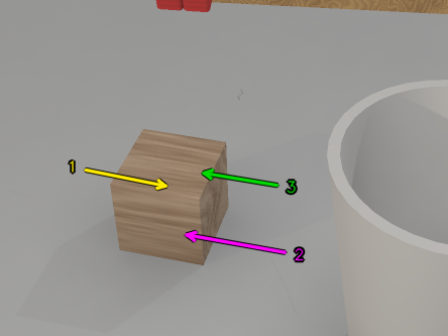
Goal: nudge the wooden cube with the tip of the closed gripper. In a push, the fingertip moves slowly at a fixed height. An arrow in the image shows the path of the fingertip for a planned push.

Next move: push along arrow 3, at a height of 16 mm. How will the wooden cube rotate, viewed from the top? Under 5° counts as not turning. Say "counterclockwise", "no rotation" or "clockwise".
counterclockwise
